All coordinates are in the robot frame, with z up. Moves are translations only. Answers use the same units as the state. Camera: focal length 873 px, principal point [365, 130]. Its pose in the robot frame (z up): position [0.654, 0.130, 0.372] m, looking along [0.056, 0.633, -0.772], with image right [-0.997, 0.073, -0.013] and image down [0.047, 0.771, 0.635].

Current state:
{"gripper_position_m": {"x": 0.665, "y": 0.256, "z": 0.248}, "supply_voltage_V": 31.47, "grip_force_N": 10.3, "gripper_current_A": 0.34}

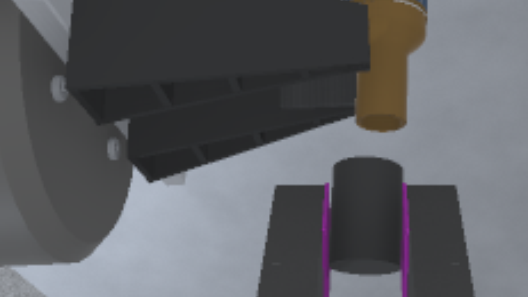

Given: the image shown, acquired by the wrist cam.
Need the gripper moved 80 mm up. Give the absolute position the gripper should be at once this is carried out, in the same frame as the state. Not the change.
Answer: {"x": 0.665, "y": 0.256, "z": 0.328}

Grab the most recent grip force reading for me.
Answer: 10.3 N
